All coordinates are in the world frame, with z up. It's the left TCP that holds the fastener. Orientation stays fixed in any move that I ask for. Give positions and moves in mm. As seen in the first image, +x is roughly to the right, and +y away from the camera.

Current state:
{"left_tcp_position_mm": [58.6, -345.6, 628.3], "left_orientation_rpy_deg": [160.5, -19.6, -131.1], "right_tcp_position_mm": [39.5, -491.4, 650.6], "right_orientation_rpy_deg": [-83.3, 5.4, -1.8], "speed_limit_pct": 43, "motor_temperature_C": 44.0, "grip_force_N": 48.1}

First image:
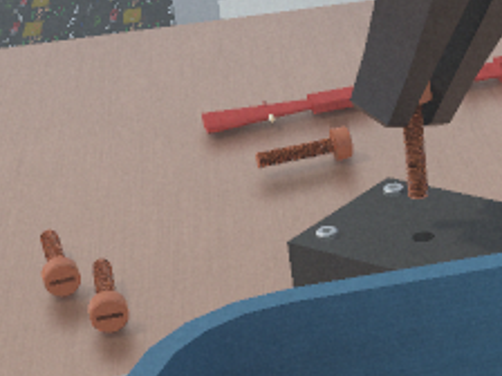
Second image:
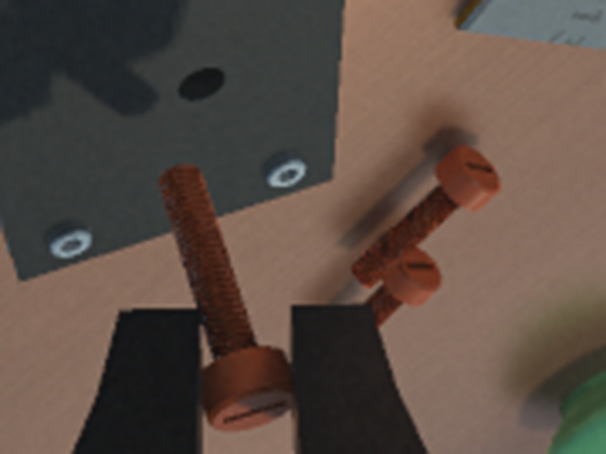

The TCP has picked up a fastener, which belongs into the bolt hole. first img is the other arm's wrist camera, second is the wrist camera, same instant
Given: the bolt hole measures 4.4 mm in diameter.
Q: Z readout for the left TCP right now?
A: 628.3
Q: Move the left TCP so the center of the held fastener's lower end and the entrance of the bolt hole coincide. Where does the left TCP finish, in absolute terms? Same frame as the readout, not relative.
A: [58.4, -351.2, 622.3]
